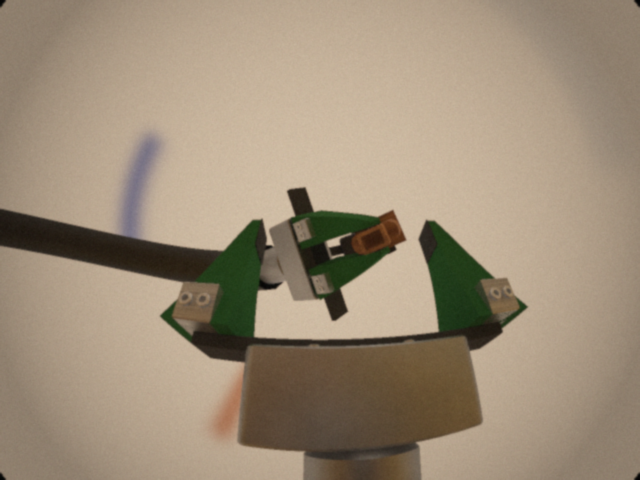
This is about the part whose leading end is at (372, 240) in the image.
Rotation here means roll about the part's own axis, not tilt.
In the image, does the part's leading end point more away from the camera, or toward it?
toward
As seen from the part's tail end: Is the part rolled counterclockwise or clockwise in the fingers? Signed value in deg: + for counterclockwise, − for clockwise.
-6
